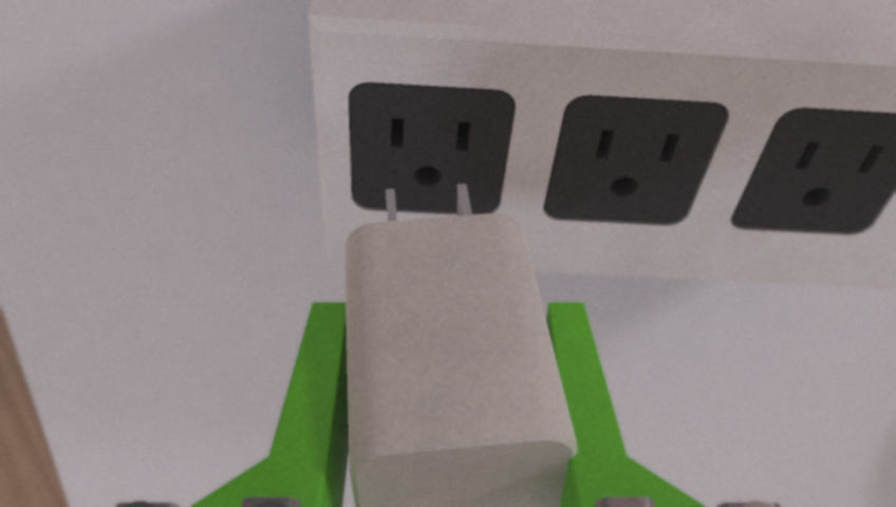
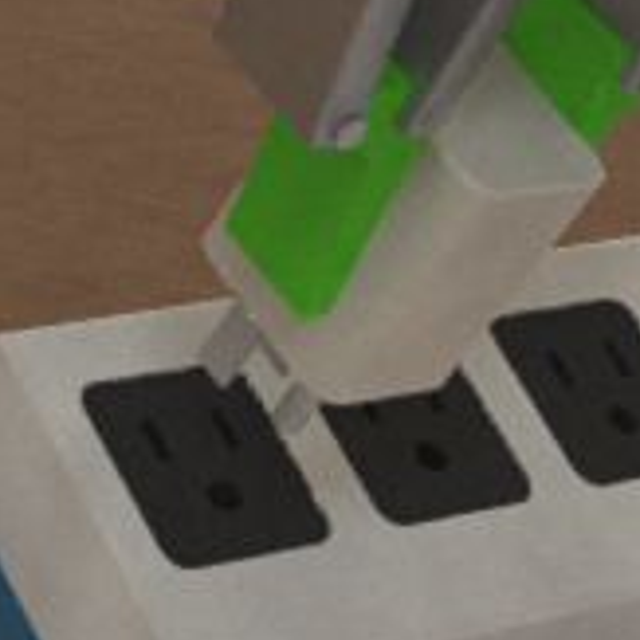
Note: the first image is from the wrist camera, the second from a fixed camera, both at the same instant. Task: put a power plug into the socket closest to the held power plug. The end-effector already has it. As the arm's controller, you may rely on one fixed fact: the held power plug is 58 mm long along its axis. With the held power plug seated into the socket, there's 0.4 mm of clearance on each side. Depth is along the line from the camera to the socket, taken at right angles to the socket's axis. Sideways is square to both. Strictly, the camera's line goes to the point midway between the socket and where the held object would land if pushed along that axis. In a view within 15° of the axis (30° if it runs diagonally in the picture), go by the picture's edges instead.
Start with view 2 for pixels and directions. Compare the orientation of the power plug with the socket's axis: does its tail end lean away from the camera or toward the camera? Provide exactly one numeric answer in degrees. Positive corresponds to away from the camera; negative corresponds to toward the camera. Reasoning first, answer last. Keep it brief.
If it were straight, the power plug would be seen about 48° from end-on
It's seen about 55° from end-on
Its tail end leans 55 - 48 = 7° away from the camera, so its tip points toward the camera
Final answer: 7
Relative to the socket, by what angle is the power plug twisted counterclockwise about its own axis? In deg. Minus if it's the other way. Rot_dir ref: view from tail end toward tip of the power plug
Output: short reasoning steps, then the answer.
Across its tip, its midline runs from x=230, y=351 to x=292, y=436
Matched to the socket, that would run from x=233, y=351 to x=290, y=436
So it's rolled about 4° counterclockwise
Final answer: 4
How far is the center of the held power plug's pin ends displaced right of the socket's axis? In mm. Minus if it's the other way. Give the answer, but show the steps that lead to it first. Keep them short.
Tip at x=261, y=393, socket at x=206, y=463
Gap along the axis ≈ 17.5 mm
Pushed straight in, it lands at x=207, y=464
Its miss has a component of 1.7 px right
Scale that way ≈ 6.84 px/mm
Offset = 1.7 / 6.84 = 0.2 mm
Final answer: 0.2
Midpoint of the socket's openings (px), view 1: x=429, y=154
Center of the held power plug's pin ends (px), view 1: x=426, y=220
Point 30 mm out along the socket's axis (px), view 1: x=424, y=271
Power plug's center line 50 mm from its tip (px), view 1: x=457, y=458
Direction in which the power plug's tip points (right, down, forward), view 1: [-0.10, -0.70, 0.71]
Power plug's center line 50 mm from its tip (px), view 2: x=447, y=143
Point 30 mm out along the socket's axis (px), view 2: x=300, y=339
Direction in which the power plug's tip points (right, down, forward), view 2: [-0.42, 0.62, 0.66]
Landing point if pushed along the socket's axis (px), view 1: x=429, y=155
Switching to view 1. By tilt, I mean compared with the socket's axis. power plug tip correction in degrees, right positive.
6
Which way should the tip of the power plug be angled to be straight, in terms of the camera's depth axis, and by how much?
Toward the camera, 5°
